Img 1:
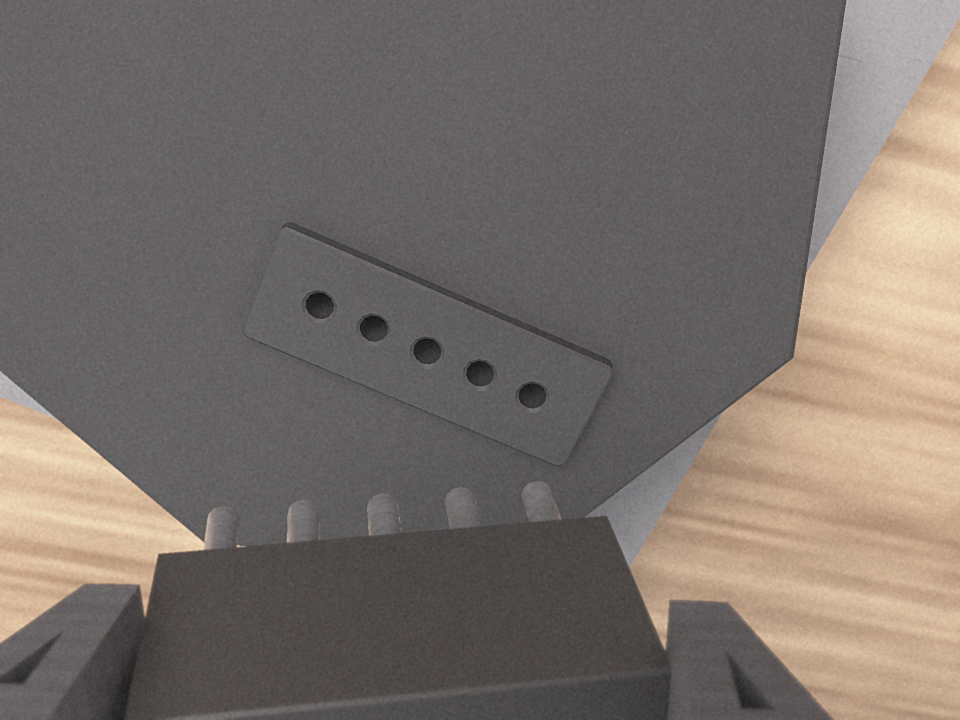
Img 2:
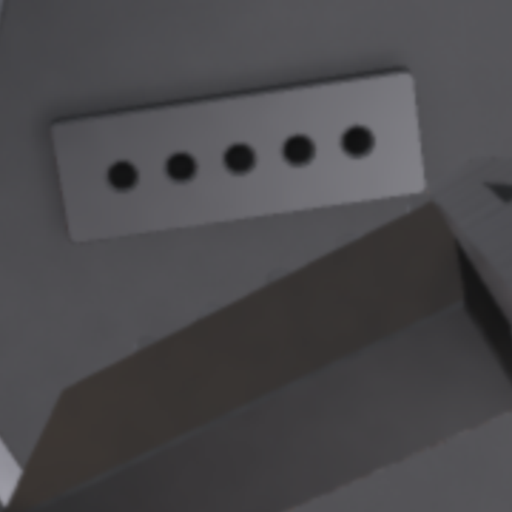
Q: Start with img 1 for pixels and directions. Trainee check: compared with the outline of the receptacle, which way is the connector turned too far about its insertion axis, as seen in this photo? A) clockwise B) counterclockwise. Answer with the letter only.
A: B
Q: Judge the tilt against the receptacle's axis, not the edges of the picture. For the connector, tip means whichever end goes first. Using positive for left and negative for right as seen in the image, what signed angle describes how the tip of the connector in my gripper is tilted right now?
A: 11°
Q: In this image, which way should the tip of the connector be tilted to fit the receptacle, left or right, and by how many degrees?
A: Right, 11 degrees
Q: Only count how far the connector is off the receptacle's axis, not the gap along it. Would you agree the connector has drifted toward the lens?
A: Yes
